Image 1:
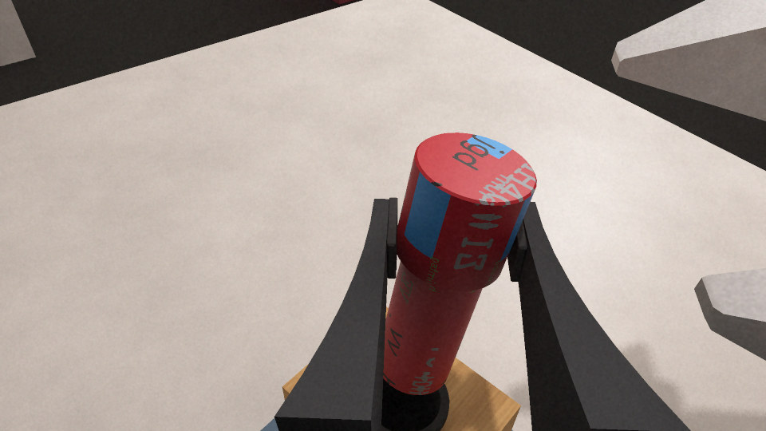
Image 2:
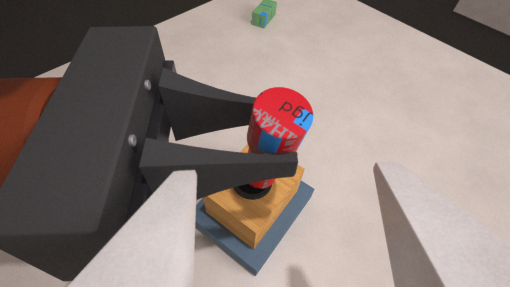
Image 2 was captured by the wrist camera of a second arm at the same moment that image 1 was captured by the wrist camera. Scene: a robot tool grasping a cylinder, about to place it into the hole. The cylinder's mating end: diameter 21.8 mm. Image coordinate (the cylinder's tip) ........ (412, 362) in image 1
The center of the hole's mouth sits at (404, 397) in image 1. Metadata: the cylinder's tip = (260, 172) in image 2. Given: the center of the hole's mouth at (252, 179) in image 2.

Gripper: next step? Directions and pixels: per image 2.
Tilt the cylinder's tail end 6° left and 7° to the far side, pivoting on its tip. Move the cylinder 4.7 mm left and 1.3 mm to the far side. Then push it straight in.
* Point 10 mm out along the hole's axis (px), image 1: (405, 380)
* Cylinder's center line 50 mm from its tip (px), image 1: (453, 236)
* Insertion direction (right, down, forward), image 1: [-0.02, 0.73, 0.69]
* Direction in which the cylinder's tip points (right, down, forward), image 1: [-0.16, 0.77, 0.62]
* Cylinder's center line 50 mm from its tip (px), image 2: (274, 134)
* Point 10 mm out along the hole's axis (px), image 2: (252, 171)
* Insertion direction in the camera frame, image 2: [-0.02, 0.59, 0.81]
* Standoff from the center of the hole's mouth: 12.5 mm
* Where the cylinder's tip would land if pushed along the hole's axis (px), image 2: (258, 181)
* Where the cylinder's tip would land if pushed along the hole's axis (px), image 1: (410, 384)
